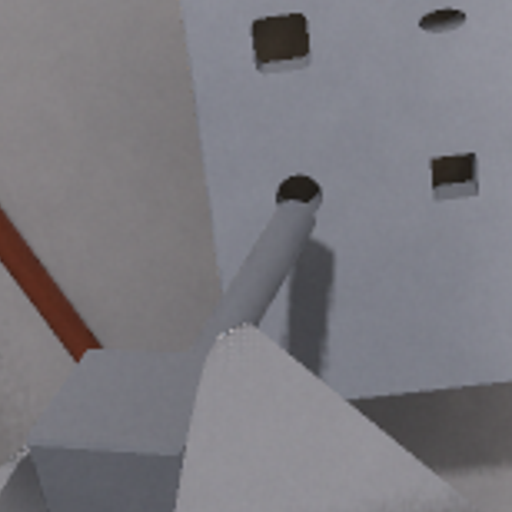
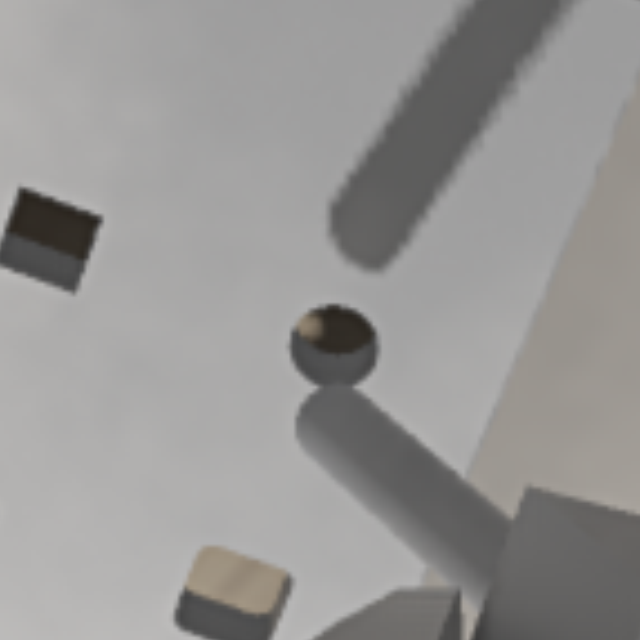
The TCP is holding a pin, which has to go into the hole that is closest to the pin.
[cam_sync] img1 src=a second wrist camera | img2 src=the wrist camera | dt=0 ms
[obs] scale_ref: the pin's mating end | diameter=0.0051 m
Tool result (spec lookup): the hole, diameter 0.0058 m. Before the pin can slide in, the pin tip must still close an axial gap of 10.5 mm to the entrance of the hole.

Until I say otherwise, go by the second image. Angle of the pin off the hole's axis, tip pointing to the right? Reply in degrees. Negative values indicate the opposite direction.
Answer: -21
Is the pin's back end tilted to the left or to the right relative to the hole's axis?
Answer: Right
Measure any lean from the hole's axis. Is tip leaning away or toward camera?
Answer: away
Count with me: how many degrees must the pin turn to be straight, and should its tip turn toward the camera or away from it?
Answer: 5 degrees, toward the camera.
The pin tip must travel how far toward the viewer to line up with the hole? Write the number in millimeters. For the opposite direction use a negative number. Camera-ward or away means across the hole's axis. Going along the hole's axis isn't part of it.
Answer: +0.9
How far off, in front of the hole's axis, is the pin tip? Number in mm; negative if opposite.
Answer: -0.9
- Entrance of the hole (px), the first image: (299, 197)
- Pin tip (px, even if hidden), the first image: (296, 216)
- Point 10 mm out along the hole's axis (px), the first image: (300, 221)
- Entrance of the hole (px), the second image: (334, 347)
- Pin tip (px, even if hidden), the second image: (330, 420)
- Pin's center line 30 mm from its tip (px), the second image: (519, 586)
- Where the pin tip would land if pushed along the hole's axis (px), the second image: (335, 361)
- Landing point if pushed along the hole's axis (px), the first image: (295, 191)
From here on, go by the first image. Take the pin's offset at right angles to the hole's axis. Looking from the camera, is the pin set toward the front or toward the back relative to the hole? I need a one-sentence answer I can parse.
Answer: It is set toward the front.
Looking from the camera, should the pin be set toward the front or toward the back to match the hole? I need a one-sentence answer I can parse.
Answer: It should be set toward the back.
